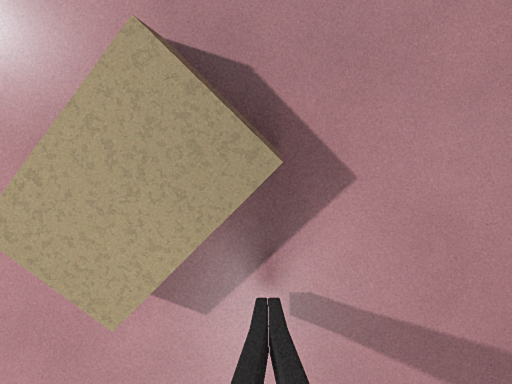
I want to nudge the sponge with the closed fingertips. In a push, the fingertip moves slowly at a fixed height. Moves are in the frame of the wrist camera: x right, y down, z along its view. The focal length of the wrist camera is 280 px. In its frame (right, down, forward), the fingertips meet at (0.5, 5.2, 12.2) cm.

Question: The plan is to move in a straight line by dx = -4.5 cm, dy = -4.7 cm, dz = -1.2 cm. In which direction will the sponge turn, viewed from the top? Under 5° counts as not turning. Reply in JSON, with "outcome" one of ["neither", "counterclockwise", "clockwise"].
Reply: {"outcome": "neither"}

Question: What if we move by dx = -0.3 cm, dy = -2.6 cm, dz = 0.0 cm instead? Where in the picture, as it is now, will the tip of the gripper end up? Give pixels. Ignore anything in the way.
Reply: (261, 251)

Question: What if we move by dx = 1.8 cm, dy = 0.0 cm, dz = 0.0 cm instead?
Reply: (310, 310)
